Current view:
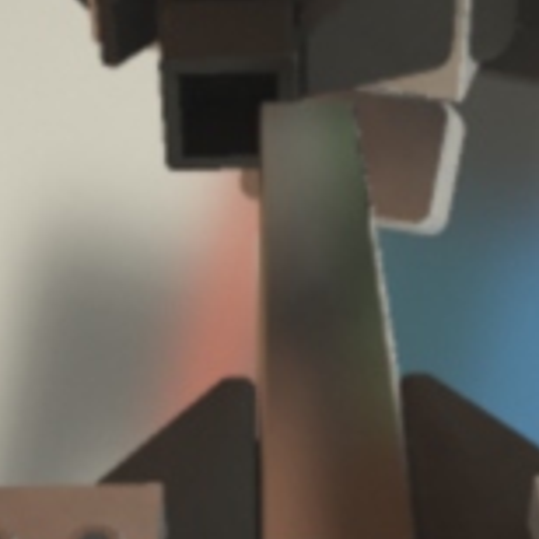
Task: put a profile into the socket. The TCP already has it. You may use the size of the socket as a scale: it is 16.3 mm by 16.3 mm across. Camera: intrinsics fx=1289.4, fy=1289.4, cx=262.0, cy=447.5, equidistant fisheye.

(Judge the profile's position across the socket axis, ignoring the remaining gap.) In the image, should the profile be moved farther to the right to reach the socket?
No

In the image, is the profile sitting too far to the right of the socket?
Yes

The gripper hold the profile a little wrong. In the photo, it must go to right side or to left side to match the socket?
Left side

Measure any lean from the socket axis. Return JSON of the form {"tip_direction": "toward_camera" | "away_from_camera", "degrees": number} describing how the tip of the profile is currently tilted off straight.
{"tip_direction": "away_from_camera", "degrees": 8}

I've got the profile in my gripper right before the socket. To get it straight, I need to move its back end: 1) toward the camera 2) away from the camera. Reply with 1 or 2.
2
